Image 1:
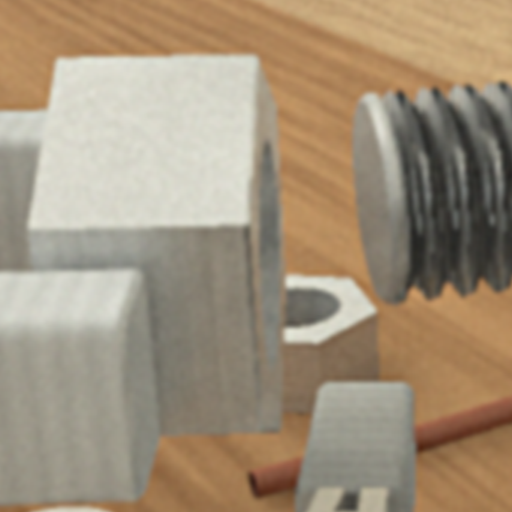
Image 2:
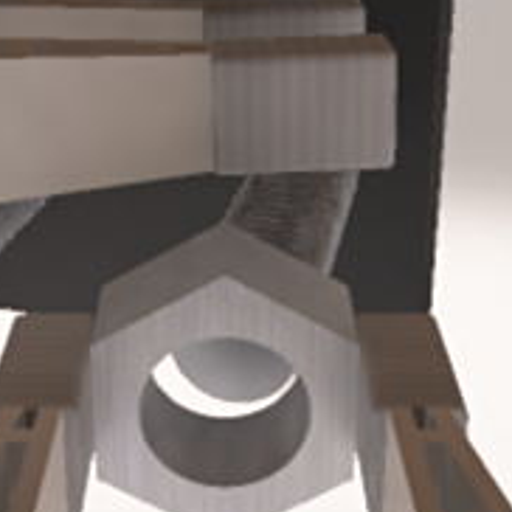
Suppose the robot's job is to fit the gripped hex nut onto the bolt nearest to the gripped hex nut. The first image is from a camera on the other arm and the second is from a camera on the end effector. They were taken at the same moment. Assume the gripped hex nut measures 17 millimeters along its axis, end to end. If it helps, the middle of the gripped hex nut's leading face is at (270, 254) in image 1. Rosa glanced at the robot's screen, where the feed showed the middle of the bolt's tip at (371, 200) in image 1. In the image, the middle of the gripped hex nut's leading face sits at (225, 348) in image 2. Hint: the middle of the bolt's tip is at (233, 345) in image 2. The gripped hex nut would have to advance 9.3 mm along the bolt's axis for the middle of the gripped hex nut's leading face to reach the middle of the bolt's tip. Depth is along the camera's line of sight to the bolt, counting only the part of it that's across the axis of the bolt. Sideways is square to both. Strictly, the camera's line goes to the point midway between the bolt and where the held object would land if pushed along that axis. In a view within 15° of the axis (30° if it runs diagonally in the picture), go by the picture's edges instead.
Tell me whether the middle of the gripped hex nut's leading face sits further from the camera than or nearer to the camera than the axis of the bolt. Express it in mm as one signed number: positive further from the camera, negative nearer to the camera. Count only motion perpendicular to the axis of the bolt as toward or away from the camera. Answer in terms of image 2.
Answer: -4.4
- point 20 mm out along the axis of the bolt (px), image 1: (145, 223)
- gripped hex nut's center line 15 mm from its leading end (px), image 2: (225, 405)
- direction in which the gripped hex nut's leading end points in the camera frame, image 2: [0.00, -0.36, 0.93]
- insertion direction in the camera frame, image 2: [0.20, -0.34, 0.92]
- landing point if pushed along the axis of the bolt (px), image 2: (238, 318)
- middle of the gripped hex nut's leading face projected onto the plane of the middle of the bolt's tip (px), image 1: (371, 242)

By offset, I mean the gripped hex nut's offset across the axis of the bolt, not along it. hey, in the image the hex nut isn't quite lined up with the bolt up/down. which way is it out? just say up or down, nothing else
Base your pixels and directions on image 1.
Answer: down

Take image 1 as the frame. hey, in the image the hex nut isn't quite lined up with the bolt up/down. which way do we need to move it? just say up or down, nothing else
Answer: up

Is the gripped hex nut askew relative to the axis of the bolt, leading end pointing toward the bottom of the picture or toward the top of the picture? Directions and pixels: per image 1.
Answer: down
